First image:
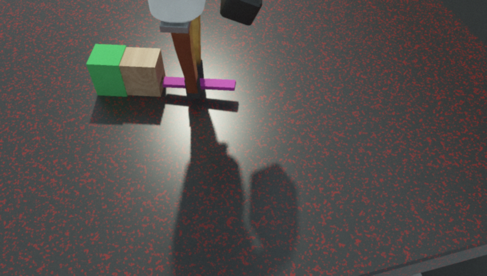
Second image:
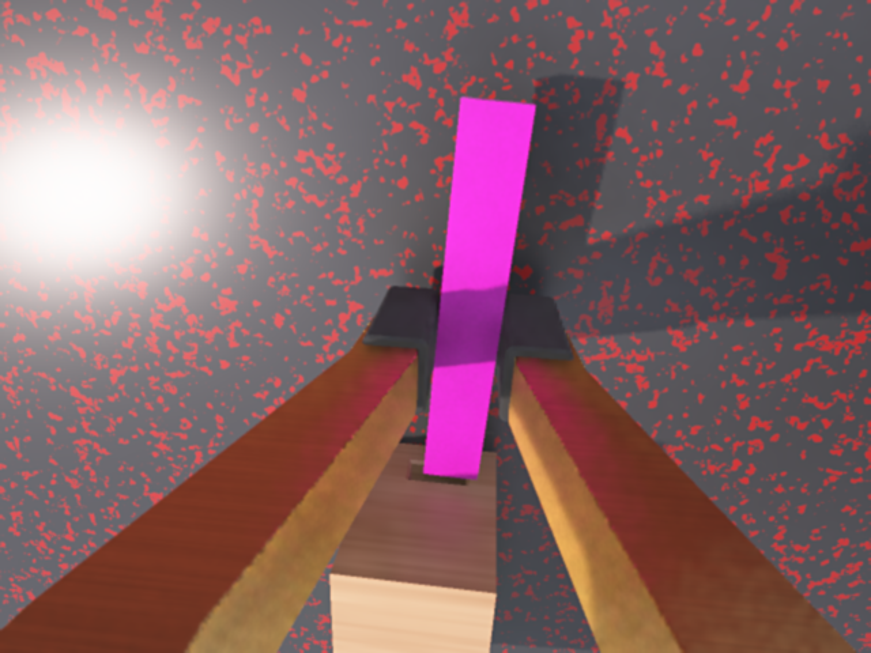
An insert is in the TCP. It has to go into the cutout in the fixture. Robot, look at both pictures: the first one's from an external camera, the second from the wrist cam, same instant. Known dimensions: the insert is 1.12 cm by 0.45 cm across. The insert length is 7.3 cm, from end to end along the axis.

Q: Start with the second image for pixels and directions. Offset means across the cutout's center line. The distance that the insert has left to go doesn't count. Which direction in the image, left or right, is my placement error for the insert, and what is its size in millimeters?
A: Right, 3 mm
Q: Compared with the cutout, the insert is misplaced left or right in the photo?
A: Right
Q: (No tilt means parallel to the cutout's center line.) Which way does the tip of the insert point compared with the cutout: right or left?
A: Left
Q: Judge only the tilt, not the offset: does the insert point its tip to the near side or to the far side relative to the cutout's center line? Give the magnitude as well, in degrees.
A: 3° to the far side
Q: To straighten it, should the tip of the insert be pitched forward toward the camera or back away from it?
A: The tip should be pitched forward toward the camera.
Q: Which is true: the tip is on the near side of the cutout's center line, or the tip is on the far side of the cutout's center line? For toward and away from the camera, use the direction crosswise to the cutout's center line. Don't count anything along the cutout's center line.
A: near side
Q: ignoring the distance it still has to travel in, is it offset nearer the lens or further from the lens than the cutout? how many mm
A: nearer the lens, 2 mm
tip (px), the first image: [163, 81]
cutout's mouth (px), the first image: [161, 81]
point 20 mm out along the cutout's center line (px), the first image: [181, 82]
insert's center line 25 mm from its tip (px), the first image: [187, 83]
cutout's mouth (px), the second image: [438, 472]
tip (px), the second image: [450, 469]
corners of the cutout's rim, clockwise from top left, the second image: [412, 461], [467, 467], [466, 483], [408, 477]
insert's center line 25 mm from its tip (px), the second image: [463, 368]
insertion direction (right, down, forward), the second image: [-0.04, 0.92, 0.40]
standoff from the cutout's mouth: 3 mm
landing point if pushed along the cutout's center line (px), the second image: [450, 480]
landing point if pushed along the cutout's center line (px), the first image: [161, 81]
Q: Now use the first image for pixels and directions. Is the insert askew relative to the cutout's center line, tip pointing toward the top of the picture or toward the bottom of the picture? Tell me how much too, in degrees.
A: 0°
